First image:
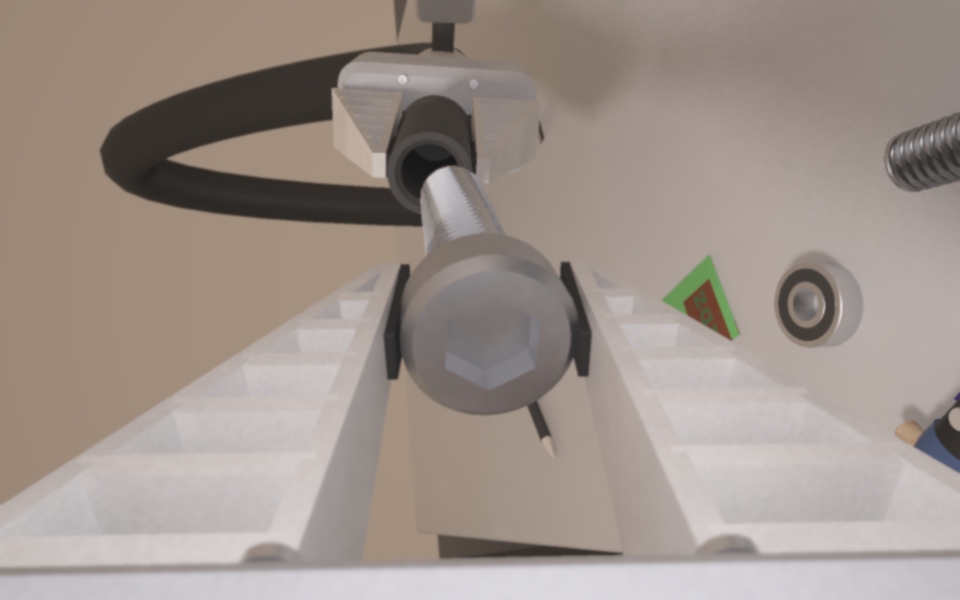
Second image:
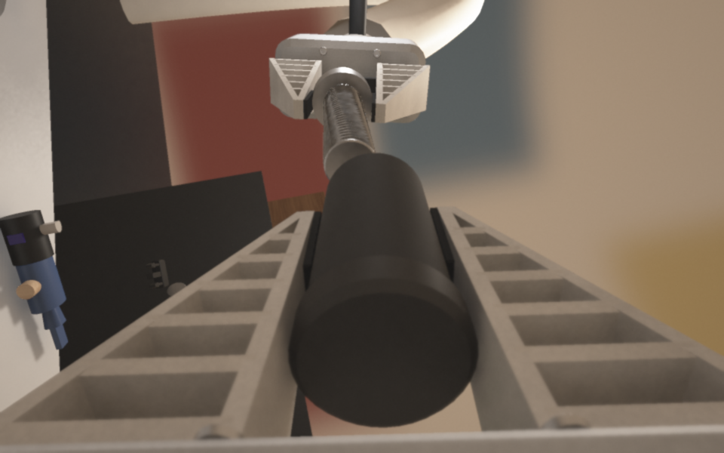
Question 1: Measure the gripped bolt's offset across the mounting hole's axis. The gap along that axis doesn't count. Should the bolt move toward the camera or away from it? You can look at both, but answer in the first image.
away
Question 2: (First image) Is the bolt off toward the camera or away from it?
toward
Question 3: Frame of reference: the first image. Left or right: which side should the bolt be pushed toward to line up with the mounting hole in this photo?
left
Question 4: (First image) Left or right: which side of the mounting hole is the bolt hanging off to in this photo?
right
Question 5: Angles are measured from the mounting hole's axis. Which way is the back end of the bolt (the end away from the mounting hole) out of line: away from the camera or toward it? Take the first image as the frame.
Toward it
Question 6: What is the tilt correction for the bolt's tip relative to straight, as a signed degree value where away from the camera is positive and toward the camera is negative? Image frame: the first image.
-3°
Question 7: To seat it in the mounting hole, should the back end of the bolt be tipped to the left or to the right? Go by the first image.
left
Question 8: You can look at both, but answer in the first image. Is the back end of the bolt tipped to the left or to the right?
right
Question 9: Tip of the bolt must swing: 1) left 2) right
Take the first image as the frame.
2
